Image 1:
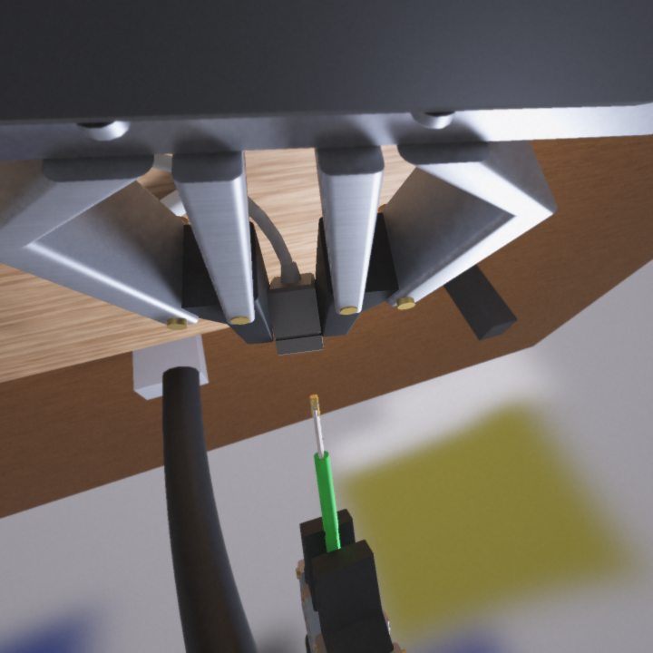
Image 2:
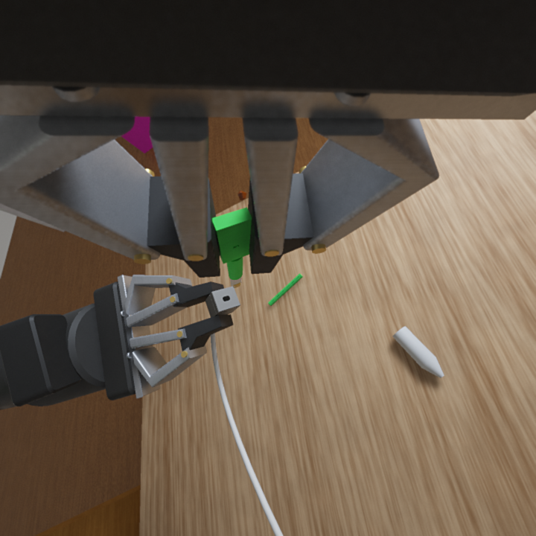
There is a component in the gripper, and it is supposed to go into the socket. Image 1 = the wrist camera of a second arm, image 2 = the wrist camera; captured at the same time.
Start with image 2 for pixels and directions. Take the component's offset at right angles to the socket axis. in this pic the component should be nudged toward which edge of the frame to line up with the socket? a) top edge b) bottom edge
b

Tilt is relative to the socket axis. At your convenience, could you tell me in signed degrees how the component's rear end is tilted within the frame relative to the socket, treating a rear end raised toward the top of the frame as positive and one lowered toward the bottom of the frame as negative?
-8.0°

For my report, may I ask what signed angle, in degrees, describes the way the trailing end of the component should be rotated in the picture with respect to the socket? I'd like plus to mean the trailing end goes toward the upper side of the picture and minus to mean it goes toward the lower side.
+8.0°

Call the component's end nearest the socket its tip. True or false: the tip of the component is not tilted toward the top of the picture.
False

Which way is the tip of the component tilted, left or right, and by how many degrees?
Right, 18.5 degrees

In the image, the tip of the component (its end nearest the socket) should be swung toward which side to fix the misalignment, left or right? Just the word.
left

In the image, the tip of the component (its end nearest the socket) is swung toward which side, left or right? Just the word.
right
